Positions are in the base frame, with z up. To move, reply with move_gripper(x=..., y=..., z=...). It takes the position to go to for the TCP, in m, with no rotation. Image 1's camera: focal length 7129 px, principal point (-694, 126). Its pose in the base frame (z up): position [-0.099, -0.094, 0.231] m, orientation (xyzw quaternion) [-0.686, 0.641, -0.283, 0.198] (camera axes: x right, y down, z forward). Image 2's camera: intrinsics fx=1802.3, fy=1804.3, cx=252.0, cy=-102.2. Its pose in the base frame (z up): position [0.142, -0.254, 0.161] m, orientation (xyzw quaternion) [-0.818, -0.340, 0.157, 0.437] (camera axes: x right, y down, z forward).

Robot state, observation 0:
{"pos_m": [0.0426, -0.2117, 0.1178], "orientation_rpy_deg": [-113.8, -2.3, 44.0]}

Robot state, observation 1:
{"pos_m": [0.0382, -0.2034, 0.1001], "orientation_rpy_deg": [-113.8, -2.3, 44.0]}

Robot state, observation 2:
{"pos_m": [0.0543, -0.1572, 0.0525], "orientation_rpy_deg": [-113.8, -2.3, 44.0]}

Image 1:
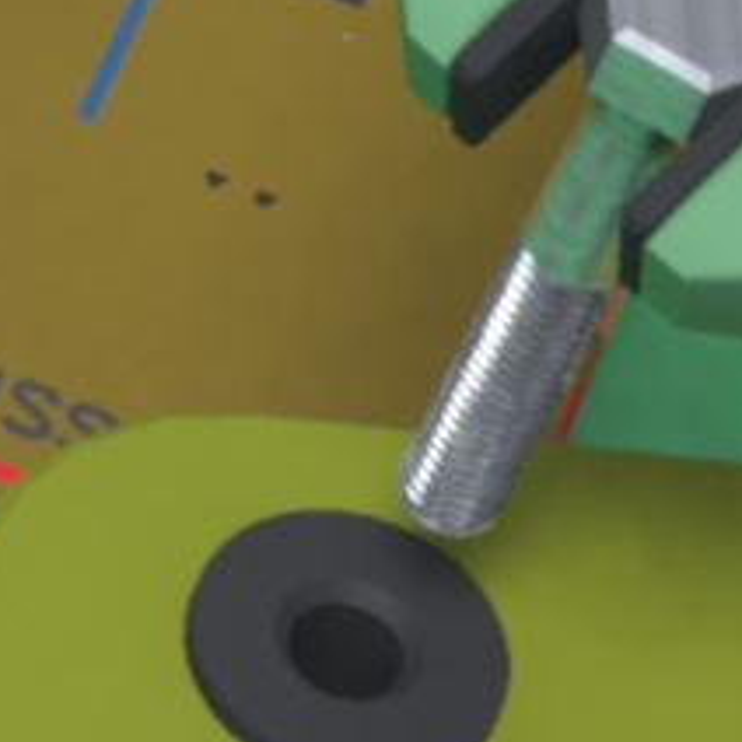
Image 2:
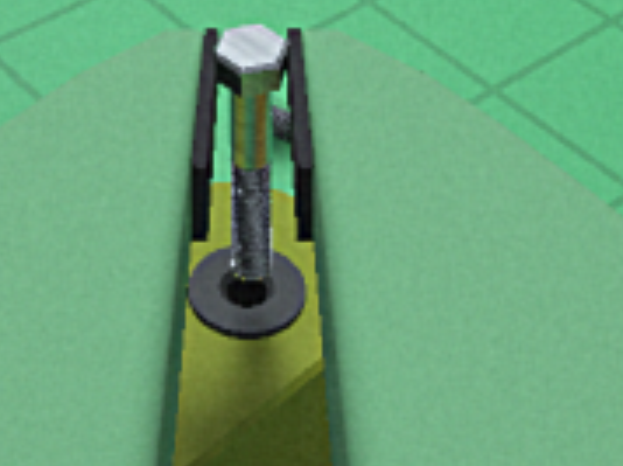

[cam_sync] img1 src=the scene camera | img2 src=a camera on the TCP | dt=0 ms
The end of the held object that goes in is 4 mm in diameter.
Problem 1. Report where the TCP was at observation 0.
[0.0426, -0.2117, 0.1178]

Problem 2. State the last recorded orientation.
[-113.8, -2.3, 44.0]

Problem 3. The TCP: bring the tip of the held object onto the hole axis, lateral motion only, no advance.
move_gripper(x=0.0520, y=-0.1550, z=0.0525)

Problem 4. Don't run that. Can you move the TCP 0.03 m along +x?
move_gripper(x=0.0843, y=-0.1572, z=0.0525)
